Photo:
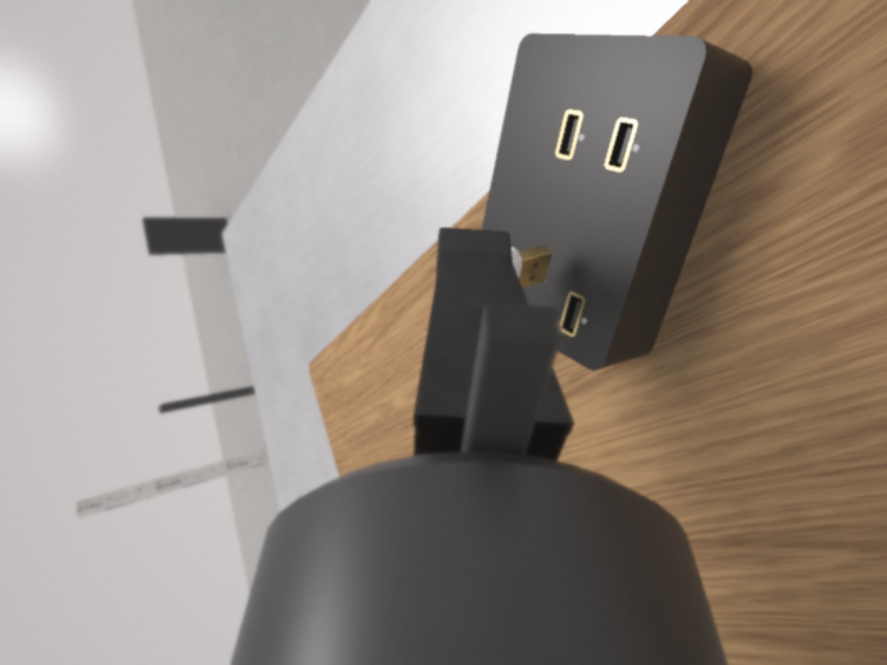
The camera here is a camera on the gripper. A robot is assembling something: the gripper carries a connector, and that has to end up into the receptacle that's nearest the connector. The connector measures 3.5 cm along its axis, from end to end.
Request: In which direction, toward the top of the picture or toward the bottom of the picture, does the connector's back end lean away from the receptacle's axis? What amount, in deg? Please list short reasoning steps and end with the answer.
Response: Leading end at [544, 263]
10 mm back along its center line: [518, 270]
If it were straight, that would be at [523, 265]
The difference has a component of 4.4 px toward the bottom of the picture
At about 3.2 px/mm, that's 4.4 / 3.2 = 1.4 mm
Its back end leans asin(1.4 / 10) = 8° that way, so its leading end points toward the top of the picture
So: 8° down
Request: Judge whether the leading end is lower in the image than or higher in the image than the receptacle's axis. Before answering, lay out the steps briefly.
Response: Leading end at [544, 263], receptacle at [571, 314]
Gap along the axis ≈ 8.3 mm
Pushed straight in, it lands at [561, 262]
Its miss has a component of 53.0 px toward the top of the picture
Scale that way ≈ 3.01 px/mm
Offset = 53.0 / 3.01 = 17.6 mm
So: higher
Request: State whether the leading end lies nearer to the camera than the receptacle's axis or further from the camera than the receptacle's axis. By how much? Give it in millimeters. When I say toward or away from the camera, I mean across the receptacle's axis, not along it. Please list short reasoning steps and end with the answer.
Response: Leading end at [544, 263], receptacle at [571, 314]
Gap along the axis ≈ 8.3 mm
Pushed straight in, it lands at [561, 262]
Its miss has a component of 4.8 px further from the camera
Scale that way ≈ 2.45 px/mm
Offset = 4.8 / 2.45 = 2.0 mm
So: 2.0 mm further
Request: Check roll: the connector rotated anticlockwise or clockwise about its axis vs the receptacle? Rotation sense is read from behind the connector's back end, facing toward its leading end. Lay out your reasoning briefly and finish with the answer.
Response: Across its leading end, its midline runs from [541, 277] to [548, 248]
Matched to the receptacle, that would run from [544, 280] to [545, 246]
So it's rolled about 15° clockwise
So: clockwise
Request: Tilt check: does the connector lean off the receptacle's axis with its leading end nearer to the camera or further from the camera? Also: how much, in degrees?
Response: 17° nearer
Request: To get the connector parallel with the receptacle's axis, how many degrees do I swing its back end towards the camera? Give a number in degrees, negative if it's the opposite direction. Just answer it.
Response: 17
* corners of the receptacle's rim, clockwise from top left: [571, 294], [583, 299], [572, 334], [561, 328]
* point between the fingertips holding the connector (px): [468, 276]
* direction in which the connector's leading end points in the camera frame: [0.90, -0.27, 0.35]
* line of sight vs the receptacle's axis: 38°
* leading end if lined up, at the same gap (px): [555, 317]
